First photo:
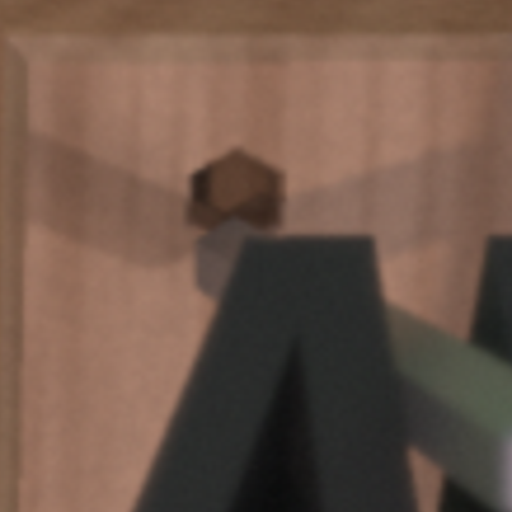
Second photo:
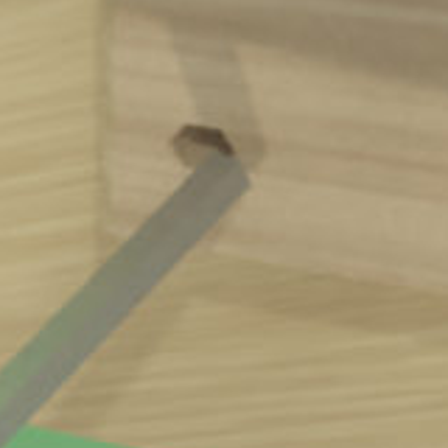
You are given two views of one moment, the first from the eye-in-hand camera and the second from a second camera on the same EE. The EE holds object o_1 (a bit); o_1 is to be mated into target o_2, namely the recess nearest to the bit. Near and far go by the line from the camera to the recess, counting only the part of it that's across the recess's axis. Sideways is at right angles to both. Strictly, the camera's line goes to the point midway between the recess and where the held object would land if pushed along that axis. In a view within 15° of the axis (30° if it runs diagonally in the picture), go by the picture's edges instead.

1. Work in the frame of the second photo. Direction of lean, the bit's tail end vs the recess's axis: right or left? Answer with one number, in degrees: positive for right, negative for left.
-14
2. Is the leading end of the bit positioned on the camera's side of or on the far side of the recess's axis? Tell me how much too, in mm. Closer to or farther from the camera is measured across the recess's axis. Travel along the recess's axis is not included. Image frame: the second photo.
1 mm to the camera's side
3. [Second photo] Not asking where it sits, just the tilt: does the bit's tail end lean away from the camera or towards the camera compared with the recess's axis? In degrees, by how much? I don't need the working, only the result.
4 deg away
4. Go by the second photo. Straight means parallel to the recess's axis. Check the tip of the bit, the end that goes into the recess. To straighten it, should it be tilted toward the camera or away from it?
Away from it
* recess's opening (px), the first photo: (234, 200)
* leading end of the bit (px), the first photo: (233, 262)
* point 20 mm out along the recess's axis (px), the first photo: (287, 340)
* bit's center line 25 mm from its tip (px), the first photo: (304, 307)
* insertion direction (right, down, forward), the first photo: [-0.01, -0.30, 0.95]
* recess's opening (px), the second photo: (201, 151)
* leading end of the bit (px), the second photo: (227, 173)
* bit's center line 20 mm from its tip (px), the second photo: (85, 321)
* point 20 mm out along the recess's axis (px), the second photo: (124, 313)
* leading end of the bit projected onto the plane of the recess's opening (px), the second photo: (234, 158)
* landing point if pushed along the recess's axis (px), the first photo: (228, 249)
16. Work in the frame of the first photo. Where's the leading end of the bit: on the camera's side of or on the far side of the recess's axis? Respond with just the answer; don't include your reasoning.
far side
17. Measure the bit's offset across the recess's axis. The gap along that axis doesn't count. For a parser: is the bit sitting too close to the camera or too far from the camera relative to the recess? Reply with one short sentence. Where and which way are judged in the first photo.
It is too far from the camera.
